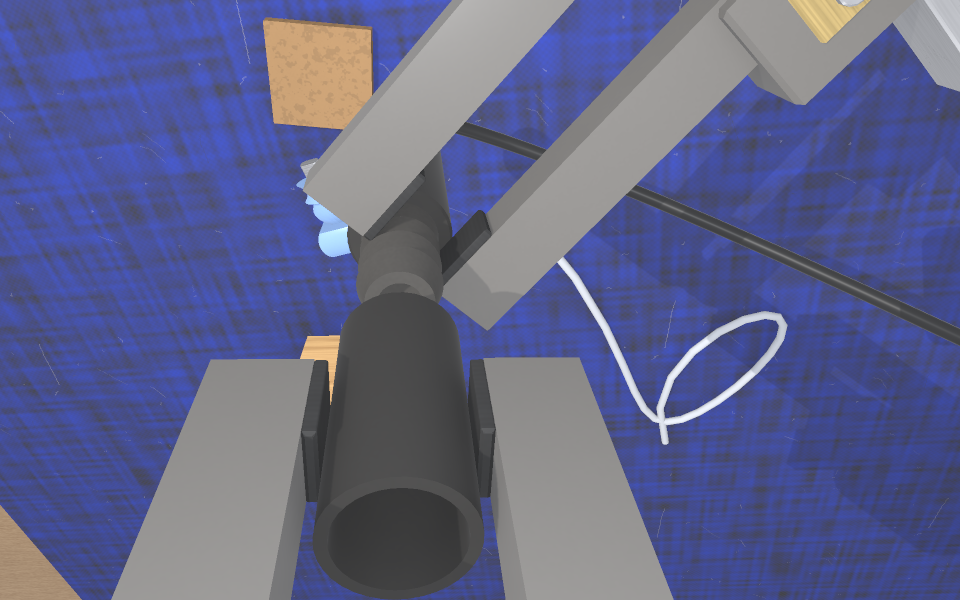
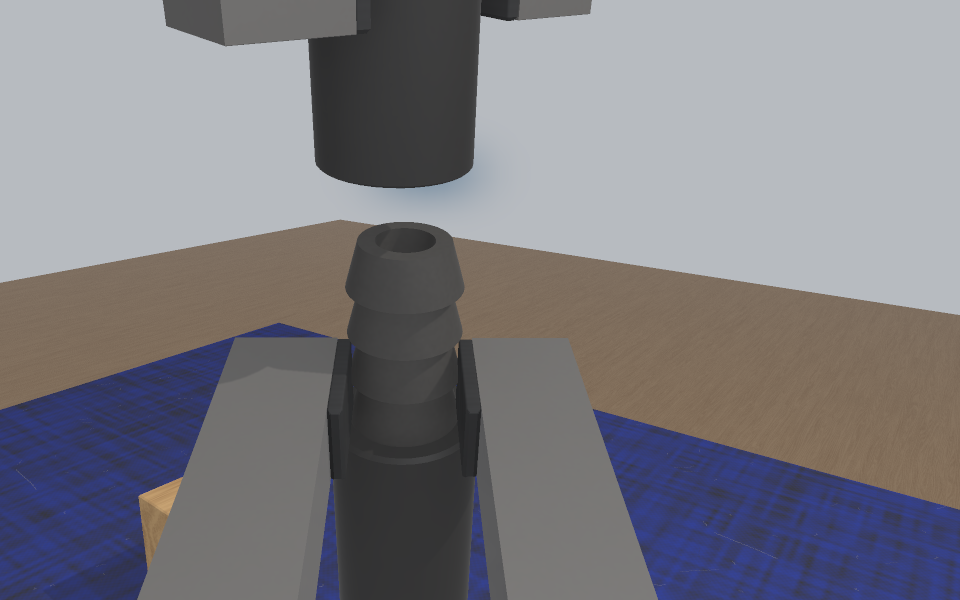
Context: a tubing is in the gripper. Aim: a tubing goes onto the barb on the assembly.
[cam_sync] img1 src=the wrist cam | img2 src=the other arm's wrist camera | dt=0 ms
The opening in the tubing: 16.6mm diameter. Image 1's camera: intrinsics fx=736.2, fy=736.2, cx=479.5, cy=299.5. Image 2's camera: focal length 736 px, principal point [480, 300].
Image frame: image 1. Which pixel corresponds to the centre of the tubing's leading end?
[400, 343]
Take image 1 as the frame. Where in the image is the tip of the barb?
[400, 303]
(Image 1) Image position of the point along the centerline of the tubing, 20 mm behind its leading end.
[399, 418]
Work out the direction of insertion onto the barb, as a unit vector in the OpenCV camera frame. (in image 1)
[-0.09, -0.48, 0.87]
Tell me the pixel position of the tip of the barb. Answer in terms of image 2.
[405, 240]
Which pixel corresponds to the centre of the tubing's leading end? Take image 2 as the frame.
[395, 162]
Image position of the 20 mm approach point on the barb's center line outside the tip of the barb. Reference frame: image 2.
[405, 85]
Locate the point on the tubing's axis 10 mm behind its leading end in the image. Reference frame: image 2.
[394, 81]
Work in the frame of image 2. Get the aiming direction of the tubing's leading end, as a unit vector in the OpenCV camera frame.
[-0.05, 0.88, 0.47]
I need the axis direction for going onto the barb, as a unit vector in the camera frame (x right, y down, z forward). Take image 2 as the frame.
[-0.05, 0.88, 0.47]
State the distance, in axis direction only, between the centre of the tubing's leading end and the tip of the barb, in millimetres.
10.0 mm
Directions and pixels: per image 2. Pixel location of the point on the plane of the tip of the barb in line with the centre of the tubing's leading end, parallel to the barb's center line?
[395, 235]
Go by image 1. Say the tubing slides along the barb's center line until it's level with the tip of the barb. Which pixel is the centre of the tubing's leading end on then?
[400, 313]
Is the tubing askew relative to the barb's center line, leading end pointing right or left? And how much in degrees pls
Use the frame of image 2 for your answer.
0°
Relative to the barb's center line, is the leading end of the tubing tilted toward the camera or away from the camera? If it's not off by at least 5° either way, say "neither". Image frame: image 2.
neither
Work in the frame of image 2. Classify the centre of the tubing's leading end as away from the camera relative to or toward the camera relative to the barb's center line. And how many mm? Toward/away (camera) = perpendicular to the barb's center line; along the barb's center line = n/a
away, 1.6 mm
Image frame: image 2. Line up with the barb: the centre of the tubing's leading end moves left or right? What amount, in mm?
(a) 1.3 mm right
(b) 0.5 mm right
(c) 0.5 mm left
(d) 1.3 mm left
a
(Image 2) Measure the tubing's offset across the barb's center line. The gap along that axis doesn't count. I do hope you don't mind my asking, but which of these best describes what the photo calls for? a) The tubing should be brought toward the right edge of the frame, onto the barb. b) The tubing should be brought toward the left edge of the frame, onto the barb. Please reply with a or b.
a
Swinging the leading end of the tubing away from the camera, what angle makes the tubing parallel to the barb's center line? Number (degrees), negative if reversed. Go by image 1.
0
